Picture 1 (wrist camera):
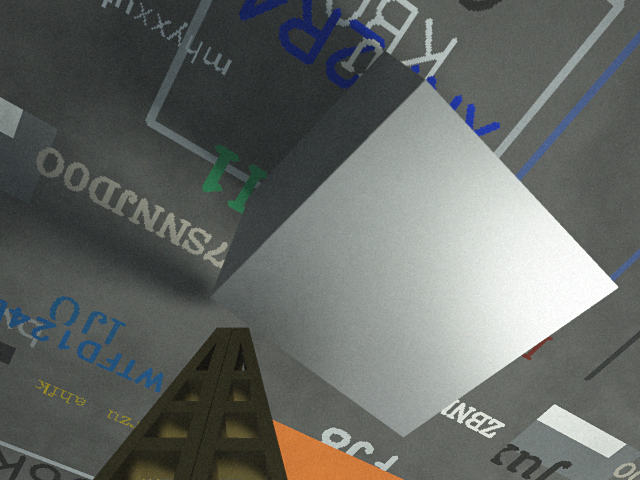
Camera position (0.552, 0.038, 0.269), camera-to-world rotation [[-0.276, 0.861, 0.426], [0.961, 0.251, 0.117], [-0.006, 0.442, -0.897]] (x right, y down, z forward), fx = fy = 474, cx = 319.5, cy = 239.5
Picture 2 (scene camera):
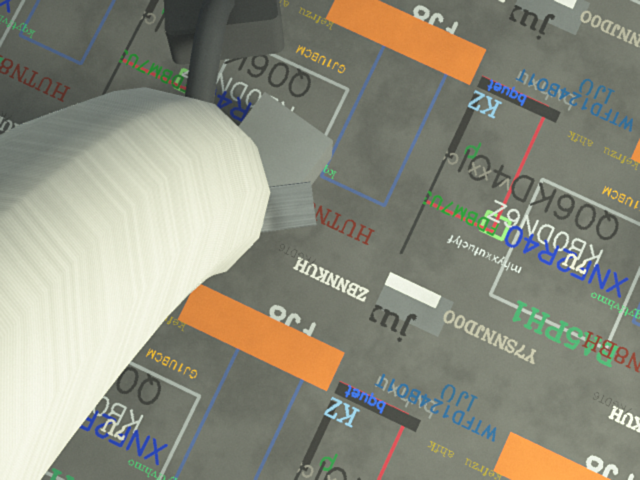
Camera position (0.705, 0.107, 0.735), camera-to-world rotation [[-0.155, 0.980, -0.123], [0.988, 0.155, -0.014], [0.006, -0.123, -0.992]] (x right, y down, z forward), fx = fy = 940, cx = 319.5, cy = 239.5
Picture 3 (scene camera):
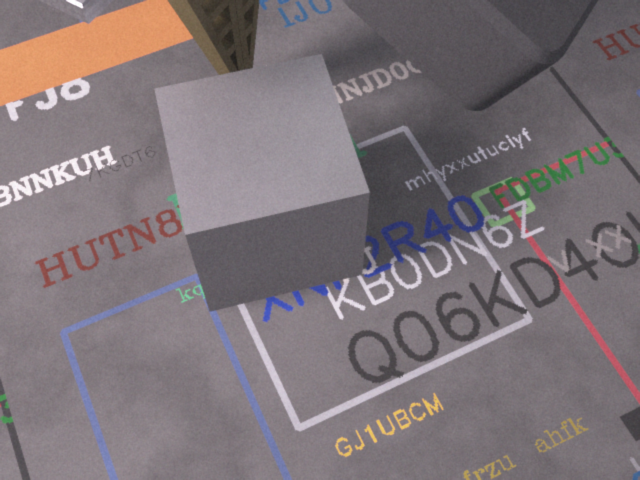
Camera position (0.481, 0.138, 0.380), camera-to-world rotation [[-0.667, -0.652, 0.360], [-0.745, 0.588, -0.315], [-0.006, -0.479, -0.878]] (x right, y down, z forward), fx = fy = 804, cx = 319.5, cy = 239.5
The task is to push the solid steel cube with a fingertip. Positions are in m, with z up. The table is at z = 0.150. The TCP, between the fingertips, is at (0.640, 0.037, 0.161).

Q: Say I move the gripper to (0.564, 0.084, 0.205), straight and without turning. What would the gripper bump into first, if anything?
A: The solid steel cube
